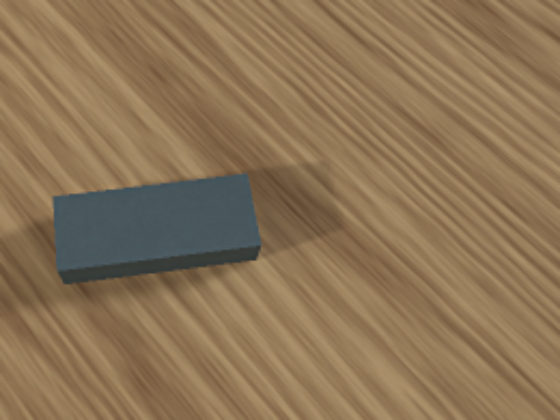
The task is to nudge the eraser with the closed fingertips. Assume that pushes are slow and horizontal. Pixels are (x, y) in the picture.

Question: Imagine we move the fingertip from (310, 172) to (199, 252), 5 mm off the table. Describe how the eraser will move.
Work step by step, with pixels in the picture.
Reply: In the picture, it goes mostly left.
The center of mass is at (156, 228).
The push's line passes below the center of mass.
Pushing left, below the center of mass, turns it clockwise.
Answer: It slides, and turns clockwise by about 15° (seen from above).
